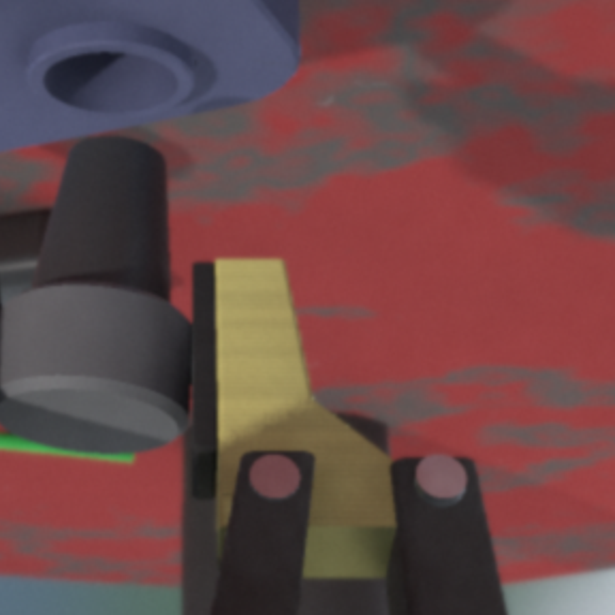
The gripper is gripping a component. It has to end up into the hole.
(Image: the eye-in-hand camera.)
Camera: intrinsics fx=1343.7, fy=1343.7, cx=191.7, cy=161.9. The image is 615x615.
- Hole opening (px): (110, 83)
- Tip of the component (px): (117, 162)
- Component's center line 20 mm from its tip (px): (98, 320)
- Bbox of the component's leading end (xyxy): [67, 135, 166, 186]
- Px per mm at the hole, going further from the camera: 3.8
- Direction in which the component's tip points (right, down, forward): [0.07, -0.86, 0.51]
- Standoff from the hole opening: 10 mm
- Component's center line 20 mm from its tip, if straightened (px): (112, 329)
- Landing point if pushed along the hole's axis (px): (119, 83)
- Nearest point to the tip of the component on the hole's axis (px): (108, 162)
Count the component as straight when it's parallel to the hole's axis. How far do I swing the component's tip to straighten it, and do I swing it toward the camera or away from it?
7°, toward the camera
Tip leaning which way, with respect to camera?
Away from the camera.
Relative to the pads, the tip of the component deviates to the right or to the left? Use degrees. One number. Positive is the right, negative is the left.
4
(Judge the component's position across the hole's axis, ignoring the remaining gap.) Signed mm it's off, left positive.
-1 mm
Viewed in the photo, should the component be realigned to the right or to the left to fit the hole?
Left
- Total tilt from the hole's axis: 8°
